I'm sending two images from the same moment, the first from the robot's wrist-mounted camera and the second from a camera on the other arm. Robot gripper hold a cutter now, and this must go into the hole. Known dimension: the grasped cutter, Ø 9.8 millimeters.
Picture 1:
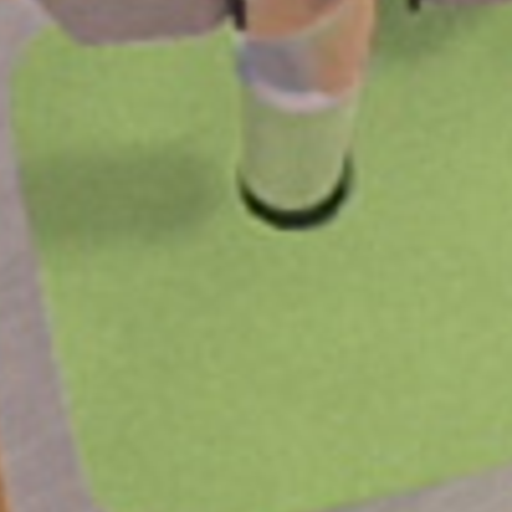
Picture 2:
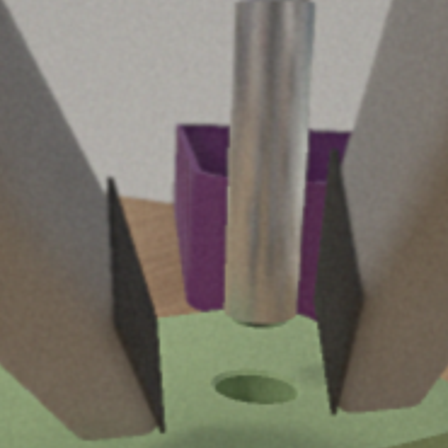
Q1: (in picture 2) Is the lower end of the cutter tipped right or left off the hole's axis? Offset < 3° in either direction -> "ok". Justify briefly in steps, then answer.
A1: Lower end at (259, 319)
30 mm back along its center line: (271, 85)
If it were straight, that would be at (279, 85)
The difference has a component of 8.6 px left
At about 8.16 px/mm, that's 8.6 / 8.16 = 1.1 mm
Its rear end leans asin(1.1 / 30) = 2° that way, so its lower end points right
Answer: ok
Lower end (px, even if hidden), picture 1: (291, 161)
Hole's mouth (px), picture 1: (293, 173)
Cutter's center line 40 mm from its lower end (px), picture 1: (299, 41)
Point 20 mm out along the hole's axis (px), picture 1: (287, 127)
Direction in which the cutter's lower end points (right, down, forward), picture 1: [0.03, 0.35, 0.93]
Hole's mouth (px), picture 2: (256, 385)
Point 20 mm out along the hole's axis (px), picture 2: (269, 244)
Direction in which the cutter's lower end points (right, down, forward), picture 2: [-0.01, 0.93, 0.37]
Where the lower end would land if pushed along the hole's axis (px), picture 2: (254, 383)
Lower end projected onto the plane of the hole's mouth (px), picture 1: (293, 181)
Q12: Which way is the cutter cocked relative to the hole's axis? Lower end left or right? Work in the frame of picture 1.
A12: Left
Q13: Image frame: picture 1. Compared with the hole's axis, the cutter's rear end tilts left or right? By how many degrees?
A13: Right, 2°
